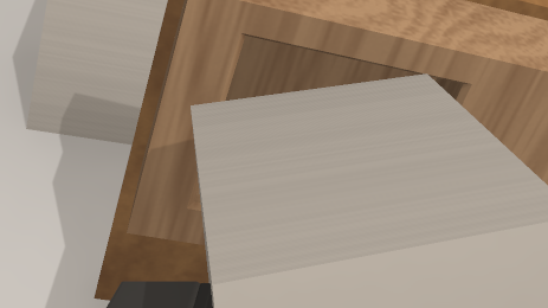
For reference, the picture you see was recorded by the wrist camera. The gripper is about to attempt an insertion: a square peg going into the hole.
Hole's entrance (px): (325, 148)
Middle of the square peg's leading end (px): (321, 200)
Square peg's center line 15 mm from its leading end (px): (340, 245)
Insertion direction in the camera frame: [-0.09, -0.52, 0.85]
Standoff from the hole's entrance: 12 mm
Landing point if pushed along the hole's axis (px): (319, 146)
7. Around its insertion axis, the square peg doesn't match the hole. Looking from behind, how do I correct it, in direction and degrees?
Clockwise by 18°
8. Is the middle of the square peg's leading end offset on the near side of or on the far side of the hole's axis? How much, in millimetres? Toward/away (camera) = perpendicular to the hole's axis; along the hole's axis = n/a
0 mm
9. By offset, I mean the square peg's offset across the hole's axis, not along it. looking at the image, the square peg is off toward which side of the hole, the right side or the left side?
the left side
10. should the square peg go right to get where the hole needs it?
yes
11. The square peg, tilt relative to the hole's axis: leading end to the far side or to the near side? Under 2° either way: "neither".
Far side
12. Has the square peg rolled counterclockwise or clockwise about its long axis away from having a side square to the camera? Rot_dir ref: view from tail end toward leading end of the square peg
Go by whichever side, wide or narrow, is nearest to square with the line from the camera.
Clockwise
